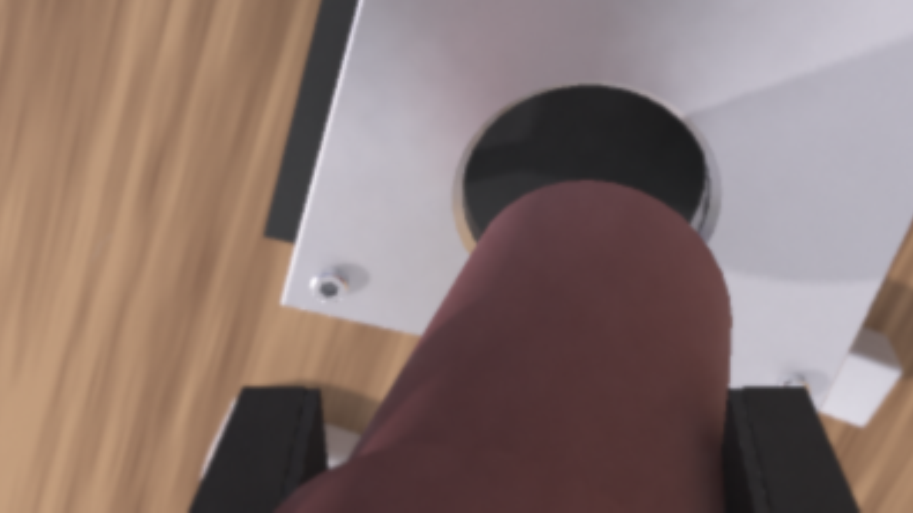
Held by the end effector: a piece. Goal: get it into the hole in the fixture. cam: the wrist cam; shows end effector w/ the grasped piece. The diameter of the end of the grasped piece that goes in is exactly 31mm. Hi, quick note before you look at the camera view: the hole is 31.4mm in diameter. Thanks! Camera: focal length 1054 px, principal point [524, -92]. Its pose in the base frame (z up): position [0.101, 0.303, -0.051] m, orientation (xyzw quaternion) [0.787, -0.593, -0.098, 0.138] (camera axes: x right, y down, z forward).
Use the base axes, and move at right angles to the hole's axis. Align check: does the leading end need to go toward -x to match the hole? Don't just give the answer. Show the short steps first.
Move to the right ≈ 0.4 mm, along [0.38, -0.92, 0.00]
Move further from the camera ≈ -5.9 mm, along [-0.92, -0.38, 0.00]
x: 0.4 × 0.38 + -5.9 × -0.92 = 5.6 mm
So: no
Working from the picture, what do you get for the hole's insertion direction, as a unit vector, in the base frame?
[0.00, 0.00, -1.00]
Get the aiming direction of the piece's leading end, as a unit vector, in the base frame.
[-0.15, -0.27, -0.95]
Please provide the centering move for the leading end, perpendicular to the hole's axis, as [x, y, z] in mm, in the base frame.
[5.6, 1.9, 0.0]
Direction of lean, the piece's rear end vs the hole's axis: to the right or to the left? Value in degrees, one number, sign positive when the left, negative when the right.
+11
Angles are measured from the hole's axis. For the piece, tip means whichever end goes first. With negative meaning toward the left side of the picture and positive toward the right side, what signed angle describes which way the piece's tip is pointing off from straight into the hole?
+11°
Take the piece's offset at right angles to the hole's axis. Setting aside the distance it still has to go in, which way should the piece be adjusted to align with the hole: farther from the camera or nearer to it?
Nearer
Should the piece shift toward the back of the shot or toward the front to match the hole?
Toward the front
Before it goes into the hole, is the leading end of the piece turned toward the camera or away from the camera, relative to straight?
away
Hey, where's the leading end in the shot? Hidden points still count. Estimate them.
[595, 310]
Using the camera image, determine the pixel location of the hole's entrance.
[586, 200]
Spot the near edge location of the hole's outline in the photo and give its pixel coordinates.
[575, 90]
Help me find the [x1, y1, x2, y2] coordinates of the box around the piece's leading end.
[466, 180, 731, 436]
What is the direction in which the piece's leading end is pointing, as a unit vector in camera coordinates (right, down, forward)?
[0.21, -0.12, 0.97]
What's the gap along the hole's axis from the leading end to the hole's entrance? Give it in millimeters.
12.8 mm
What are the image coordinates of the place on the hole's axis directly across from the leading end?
[594, 267]
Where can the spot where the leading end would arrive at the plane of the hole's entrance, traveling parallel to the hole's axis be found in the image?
[588, 240]
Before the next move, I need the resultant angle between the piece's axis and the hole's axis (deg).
18 degrees
